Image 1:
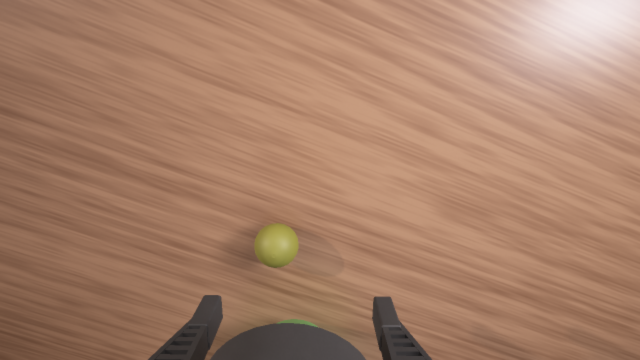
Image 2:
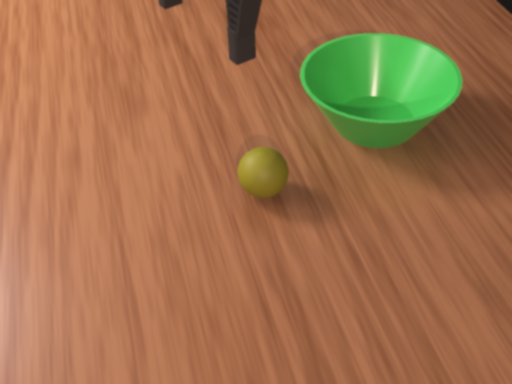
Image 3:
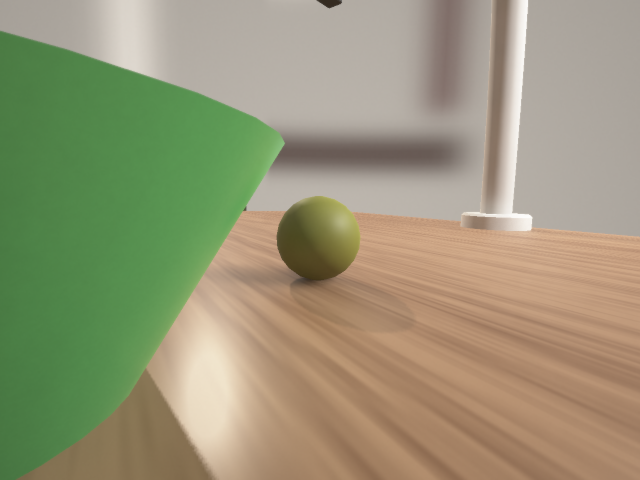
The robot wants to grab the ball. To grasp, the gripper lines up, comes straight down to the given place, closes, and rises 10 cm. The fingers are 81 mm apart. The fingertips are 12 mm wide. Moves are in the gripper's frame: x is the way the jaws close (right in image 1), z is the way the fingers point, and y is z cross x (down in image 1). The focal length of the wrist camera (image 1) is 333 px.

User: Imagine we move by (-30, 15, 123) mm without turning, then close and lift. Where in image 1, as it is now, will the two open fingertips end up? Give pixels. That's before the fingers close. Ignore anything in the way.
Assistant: (228, 234) and (317, 235)

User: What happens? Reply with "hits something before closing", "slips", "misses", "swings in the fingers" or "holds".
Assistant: holds

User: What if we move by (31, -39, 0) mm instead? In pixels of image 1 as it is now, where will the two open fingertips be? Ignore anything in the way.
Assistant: (278, 240) and (438, 242)

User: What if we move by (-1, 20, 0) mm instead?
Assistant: (223, 337) and (369, 338)
